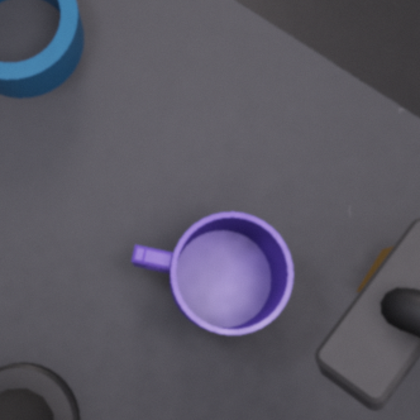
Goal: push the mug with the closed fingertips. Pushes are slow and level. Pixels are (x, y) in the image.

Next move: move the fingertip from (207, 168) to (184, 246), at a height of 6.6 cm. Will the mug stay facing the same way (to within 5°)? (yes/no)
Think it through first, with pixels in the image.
In the image, it goes mostly down.
The center of mass is at (218, 274).
The push's line passes left of the center of mass.
Pushing down, left of the center of mass, turns it counterclockwise.
Answer: no
